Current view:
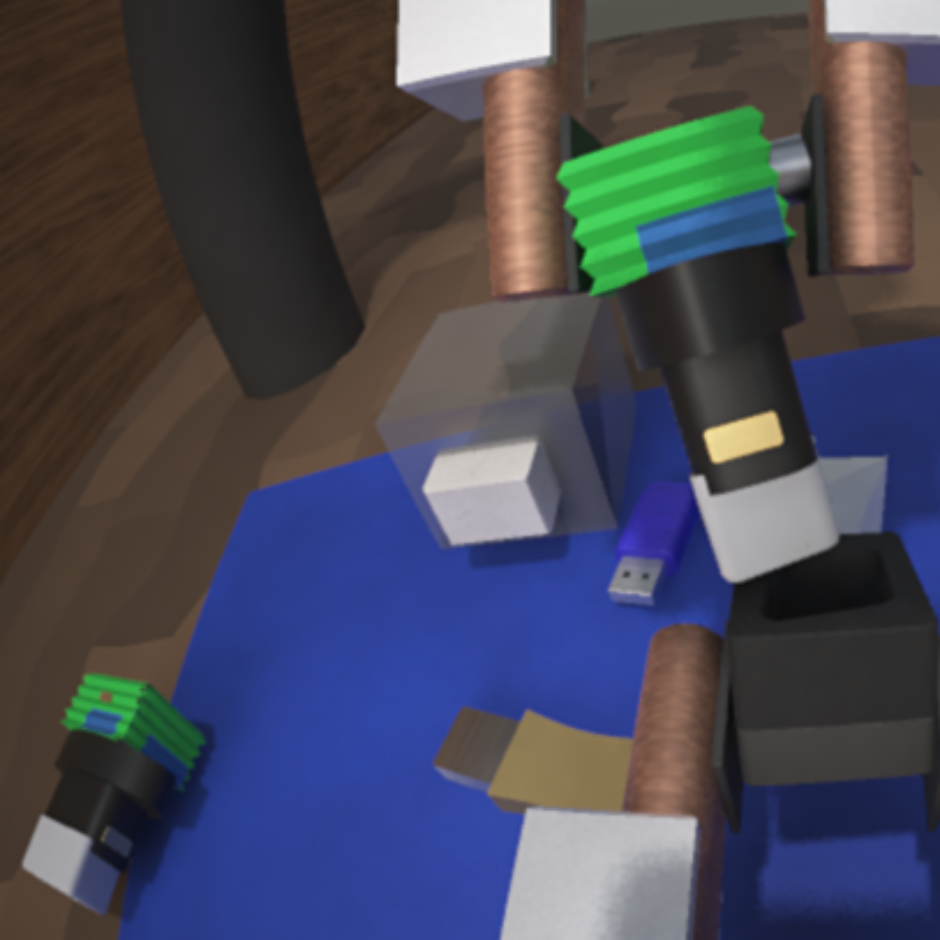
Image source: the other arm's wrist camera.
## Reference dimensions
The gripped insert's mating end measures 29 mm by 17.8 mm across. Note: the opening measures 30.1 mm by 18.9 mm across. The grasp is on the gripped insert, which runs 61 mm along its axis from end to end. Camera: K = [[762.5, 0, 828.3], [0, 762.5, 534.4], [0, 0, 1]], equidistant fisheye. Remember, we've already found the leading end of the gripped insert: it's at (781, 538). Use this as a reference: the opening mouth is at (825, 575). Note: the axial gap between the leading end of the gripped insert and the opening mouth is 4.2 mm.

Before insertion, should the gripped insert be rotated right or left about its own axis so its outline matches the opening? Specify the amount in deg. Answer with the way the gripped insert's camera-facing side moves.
left, 2°
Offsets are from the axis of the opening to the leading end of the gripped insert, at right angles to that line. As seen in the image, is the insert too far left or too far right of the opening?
Too far left
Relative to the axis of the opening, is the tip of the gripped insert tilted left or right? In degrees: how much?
right, 13°
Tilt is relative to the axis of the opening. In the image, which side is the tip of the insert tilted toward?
Right
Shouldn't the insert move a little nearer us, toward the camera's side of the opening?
Yes
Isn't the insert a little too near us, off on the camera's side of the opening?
No
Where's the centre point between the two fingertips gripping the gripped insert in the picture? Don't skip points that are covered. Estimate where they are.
(703, 281)
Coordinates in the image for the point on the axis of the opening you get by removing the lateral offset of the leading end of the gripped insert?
(824, 549)
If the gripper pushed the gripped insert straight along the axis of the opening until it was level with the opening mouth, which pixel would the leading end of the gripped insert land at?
(782, 563)
